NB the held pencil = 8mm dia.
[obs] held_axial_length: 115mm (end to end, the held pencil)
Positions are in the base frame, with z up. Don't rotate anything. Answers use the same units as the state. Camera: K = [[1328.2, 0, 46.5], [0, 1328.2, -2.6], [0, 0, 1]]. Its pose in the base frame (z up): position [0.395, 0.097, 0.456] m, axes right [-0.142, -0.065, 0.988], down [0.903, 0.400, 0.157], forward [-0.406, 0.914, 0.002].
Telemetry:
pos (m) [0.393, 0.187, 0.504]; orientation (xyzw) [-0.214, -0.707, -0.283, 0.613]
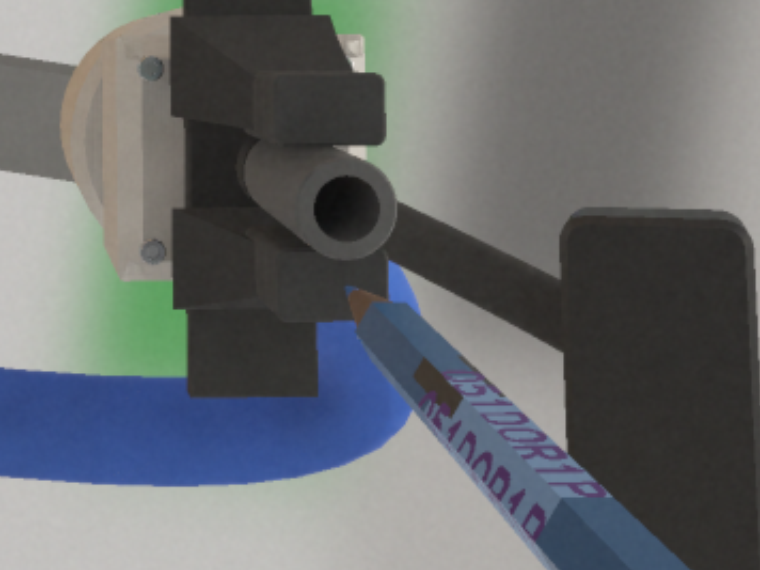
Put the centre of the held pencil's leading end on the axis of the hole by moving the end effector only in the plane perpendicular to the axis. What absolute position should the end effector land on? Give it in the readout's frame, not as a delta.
[0.384, 0.183, 0.502]
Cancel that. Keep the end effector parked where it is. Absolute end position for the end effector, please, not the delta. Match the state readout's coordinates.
[0.393, 0.187, 0.504]
